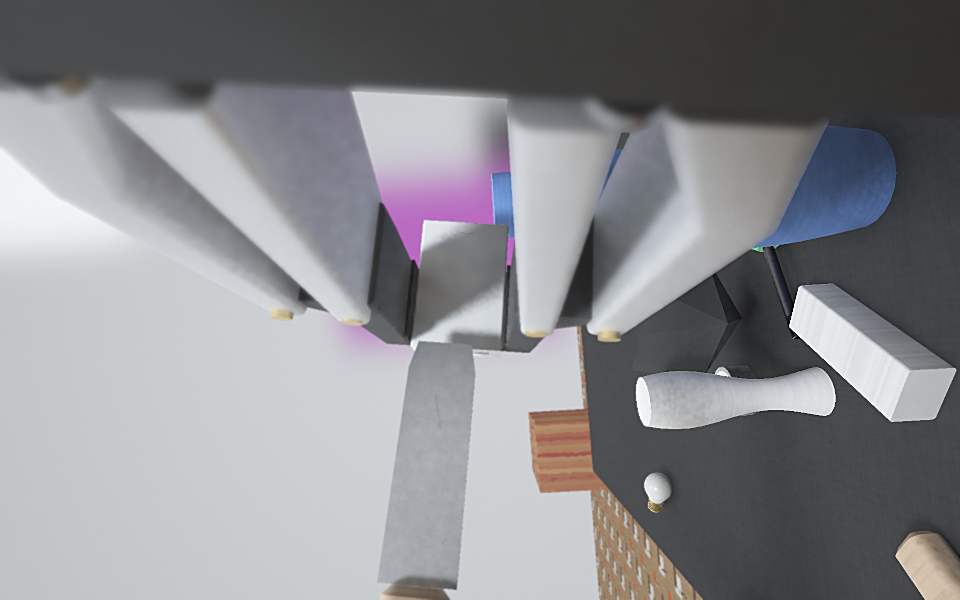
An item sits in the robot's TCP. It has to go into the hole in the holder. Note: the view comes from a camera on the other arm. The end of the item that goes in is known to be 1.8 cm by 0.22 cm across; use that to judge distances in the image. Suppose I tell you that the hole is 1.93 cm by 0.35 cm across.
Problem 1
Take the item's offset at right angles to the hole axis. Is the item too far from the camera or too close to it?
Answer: Too close to the camera, by 13.1 mm.
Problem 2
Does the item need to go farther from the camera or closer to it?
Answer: Farther from the camera, by 13.1 mm.
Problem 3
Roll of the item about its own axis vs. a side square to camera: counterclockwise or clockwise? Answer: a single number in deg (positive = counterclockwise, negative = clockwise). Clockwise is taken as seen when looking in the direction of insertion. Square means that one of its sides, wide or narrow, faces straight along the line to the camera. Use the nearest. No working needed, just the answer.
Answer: +6
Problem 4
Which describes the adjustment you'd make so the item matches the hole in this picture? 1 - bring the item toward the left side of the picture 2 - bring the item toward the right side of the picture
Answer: 2
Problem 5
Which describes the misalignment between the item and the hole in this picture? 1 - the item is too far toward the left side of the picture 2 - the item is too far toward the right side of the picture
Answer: 1
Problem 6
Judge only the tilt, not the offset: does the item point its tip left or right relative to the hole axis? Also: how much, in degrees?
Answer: Right, 1°
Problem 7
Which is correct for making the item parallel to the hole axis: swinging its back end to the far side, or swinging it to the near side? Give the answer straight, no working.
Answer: Far side
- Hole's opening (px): [456, 351]
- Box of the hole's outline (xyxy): [424, 348, 488, 354]
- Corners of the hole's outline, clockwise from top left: [424, 348], [488, 352], [488, 354], [425, 350]
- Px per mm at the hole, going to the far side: 0.6
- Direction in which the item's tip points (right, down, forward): [0.08, -0.89, 0.44]
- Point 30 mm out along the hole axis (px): [448, 455]
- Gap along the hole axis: 0.3 mm
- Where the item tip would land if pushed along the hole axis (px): [445, 342]
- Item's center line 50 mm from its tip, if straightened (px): [428, 540]
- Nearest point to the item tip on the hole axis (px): [456, 352]
